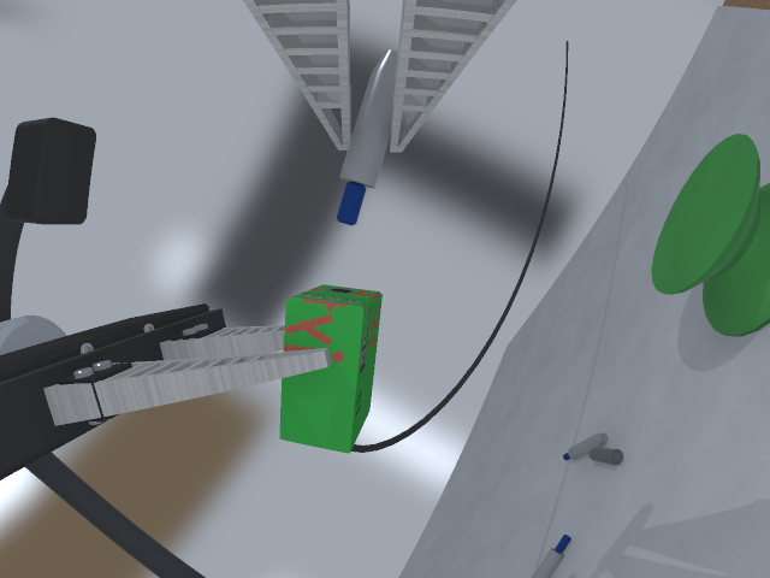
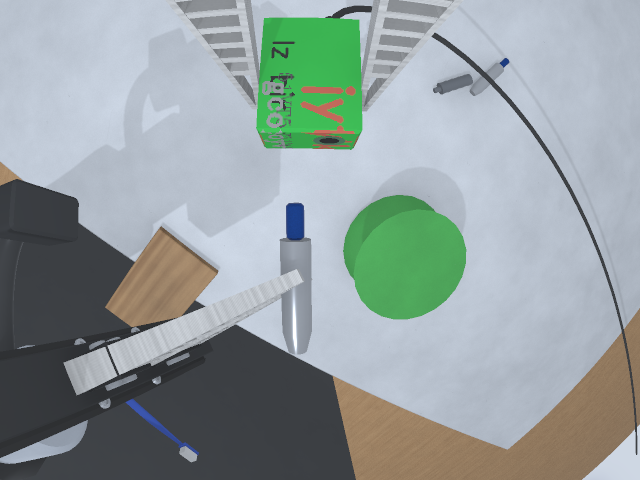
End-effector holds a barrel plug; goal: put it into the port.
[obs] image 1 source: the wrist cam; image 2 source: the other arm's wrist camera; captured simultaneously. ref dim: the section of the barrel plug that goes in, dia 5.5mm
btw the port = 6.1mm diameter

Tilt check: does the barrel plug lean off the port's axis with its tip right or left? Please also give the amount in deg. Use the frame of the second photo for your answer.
Left, 1°
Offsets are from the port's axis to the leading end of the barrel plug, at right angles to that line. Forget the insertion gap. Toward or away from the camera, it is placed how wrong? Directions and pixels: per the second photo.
Too far away from the camera
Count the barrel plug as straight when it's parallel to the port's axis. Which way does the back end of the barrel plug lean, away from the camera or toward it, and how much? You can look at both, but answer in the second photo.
Away from the camera, 10 degrees.
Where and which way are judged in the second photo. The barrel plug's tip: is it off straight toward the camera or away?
Toward, by 10°.
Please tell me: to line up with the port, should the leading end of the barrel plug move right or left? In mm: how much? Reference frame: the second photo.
Right, 10.0 mm
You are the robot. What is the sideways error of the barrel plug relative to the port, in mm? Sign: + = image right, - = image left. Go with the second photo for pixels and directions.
-10.0 mm
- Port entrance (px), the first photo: (341, 290)
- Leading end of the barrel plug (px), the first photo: (345, 223)
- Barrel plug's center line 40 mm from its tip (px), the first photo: (387, 80)
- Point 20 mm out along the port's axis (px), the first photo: (348, 220)
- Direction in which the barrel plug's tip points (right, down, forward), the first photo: [-0.28, 0.95, 0.13]
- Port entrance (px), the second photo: (329, 140)
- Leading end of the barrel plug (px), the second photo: (294, 203)
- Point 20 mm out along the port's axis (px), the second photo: (328, 206)
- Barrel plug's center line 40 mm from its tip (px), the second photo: (297, 328)
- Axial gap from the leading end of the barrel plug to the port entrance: 19.0 mm
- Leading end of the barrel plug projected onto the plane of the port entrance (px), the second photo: (296, 141)
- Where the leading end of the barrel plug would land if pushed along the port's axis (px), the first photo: (338, 296)
